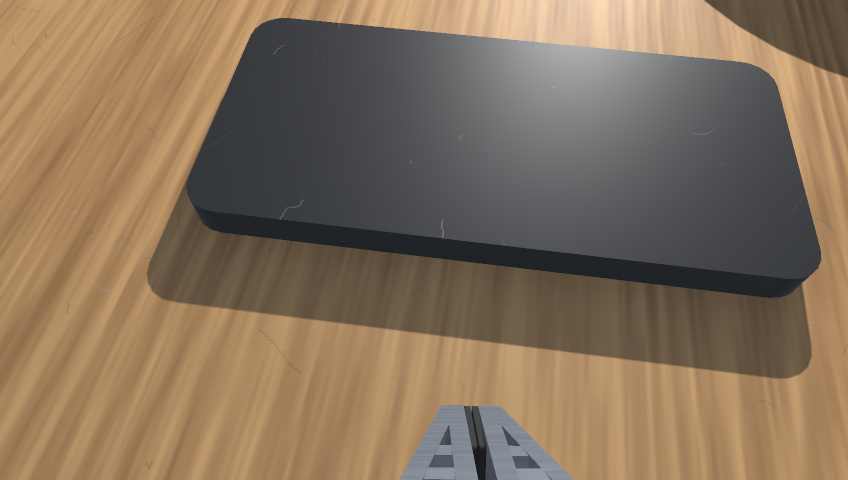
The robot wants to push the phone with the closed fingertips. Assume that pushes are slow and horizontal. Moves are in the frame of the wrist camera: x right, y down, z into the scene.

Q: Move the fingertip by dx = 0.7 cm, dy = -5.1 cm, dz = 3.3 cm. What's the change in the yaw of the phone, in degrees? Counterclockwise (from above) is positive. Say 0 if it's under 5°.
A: 0
